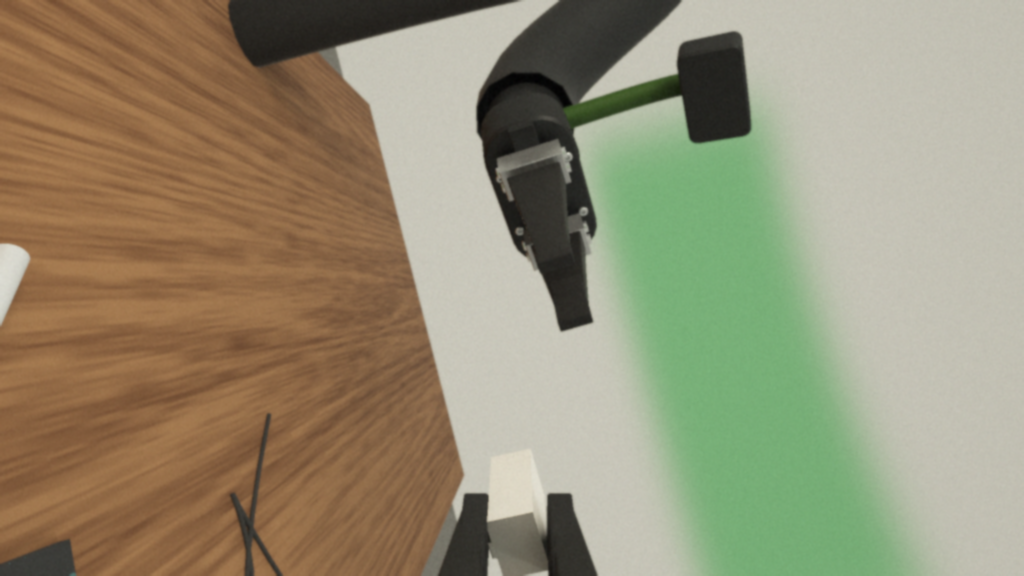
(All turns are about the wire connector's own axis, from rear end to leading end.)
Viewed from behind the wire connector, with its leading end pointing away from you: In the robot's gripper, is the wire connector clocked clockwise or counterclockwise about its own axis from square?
counterclockwise
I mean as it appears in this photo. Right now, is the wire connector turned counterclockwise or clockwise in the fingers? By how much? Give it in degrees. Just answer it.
counterclockwise, 15°
